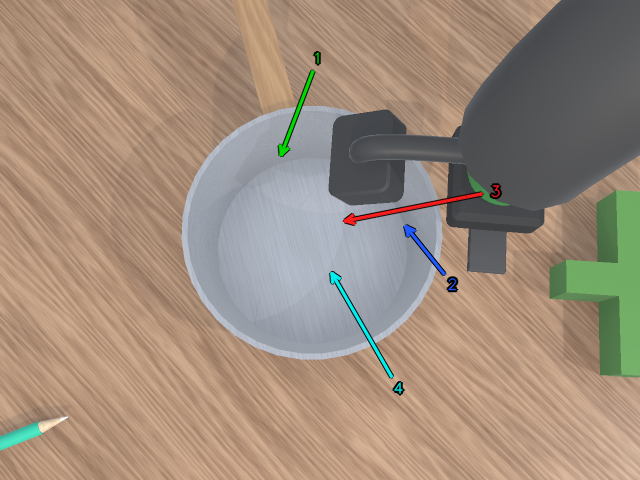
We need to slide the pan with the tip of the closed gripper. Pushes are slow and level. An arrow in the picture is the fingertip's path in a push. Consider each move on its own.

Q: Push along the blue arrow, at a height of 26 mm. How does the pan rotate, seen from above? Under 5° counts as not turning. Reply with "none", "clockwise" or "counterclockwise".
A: counterclockwise

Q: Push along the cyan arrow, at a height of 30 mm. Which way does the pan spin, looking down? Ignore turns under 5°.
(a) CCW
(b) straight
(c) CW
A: b
